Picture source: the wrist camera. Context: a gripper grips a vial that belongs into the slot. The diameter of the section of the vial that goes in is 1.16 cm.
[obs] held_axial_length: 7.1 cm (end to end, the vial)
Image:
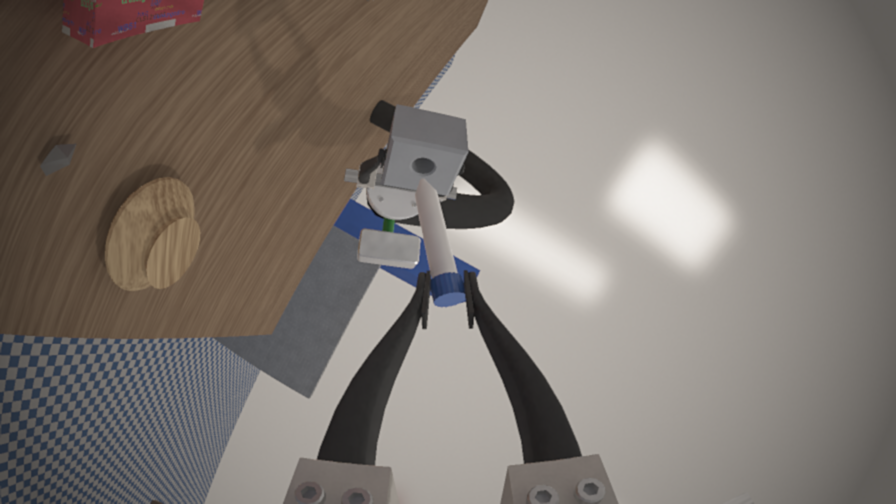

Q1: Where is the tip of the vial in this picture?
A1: [422, 180]

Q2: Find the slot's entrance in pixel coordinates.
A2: [422, 167]

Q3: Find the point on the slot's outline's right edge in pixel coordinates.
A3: [434, 167]

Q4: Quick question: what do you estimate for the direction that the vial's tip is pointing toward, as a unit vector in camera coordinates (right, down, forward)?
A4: [-0.20, -0.83, 0.52]

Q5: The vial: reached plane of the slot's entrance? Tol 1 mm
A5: No

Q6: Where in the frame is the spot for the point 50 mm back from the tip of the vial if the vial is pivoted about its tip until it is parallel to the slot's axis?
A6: [419, 261]

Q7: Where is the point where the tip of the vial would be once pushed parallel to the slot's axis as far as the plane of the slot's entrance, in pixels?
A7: [424, 147]

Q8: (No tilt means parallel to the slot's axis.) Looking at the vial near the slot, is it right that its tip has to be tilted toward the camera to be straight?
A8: Yes

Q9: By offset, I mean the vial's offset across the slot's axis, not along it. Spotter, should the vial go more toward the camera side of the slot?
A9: No

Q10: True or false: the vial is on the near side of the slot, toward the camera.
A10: True

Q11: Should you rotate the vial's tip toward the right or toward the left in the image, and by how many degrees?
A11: Toward the right, 11.1°

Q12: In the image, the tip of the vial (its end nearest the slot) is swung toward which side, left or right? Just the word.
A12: left
